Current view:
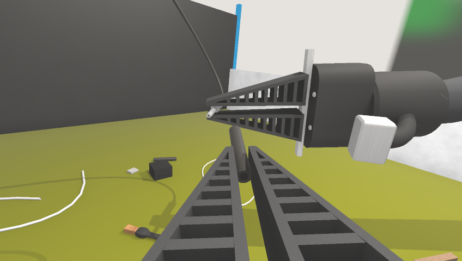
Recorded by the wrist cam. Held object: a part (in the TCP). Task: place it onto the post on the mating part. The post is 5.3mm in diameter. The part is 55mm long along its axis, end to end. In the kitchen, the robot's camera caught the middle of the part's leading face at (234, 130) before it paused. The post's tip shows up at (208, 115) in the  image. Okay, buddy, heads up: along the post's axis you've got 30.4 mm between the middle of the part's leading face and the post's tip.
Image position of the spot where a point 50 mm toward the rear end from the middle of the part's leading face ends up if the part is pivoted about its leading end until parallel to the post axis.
(222, 161)
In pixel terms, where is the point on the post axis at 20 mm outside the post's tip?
(202, 122)
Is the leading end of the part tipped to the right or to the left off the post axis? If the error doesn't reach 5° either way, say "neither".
Left
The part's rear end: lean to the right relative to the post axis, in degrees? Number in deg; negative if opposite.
+14
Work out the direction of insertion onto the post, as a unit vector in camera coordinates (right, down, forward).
[0.17, -0.36, 0.92]
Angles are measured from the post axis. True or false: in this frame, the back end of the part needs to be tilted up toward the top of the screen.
True
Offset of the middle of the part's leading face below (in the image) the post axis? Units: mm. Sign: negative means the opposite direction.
+1
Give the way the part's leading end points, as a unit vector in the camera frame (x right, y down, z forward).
[-0.08, -0.50, 0.86]
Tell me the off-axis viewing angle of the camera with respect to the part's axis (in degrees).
30°
